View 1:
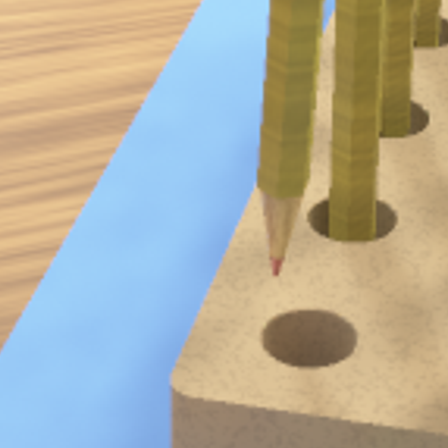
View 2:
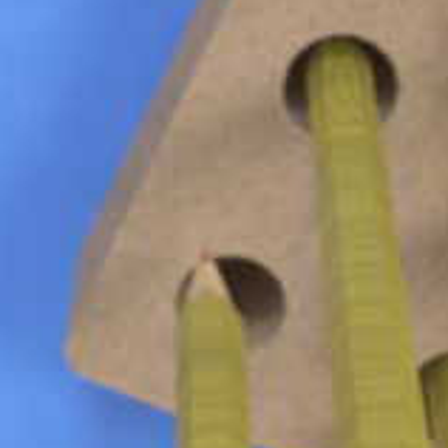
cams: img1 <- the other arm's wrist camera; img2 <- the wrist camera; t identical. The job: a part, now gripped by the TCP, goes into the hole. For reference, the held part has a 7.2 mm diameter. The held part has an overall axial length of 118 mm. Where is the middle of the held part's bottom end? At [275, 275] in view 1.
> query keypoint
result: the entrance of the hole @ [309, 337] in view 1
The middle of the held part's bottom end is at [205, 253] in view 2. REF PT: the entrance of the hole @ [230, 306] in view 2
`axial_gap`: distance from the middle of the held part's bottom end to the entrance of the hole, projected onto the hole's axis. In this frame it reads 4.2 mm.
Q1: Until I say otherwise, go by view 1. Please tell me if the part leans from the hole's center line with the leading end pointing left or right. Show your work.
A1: Leading end at [275, 275]
30 mm back along its center line: [290, 85]
If it were straight, that would be at [279, 79]
The difference has a component of 11.8 px right
At about 7.99 px/mm, that's 11.8 / 7.99 = 1.5 mm
Its back end leans asin(1.5 / 30) = 3° that way, so its leading end points left
Final answer: left
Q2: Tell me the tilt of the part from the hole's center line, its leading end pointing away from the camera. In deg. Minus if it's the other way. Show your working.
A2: If it were straight, the part would be seen about 55° from end-on
It's seen about 52° from end-on
Its back end leans 55 - 52 = 3° toward the camera, so its leading end points away from the camera
Final answer: +3
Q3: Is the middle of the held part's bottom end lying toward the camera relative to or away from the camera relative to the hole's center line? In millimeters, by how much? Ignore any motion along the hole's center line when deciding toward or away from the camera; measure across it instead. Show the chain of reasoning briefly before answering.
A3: View 1: leading end at [275, 275], hole at [309, 337]
View 2: leading end at [205, 253], hole at [230, 306]
Let g be the gap along the axis, d the offset away from view 1's camera, and s the offset to the right in view 1
s ≈ -4.6 mm
In view 1 it looks 8.0 mm out along the axis: 0.8 g + 0.6 d + 0.01 s = 8.0
In view 2 it looks -5.9 mm out along the axis: 0.45 g - 0.87 d + 0.19 s = -5.9
Solving: g = 4.1 mm, d = 7.9 mm
Final answer: away, 7.9 mm
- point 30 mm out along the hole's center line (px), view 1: [314, 140]
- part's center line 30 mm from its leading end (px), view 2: [212, 400]
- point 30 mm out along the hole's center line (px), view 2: [229, 440]
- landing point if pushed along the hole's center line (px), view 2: [206, 237]
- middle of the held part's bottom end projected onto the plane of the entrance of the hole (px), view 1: [275, 301]
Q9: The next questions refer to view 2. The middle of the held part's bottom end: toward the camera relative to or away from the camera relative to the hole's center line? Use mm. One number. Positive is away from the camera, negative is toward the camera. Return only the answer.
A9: -8.7
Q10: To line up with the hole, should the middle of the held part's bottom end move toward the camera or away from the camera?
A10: away
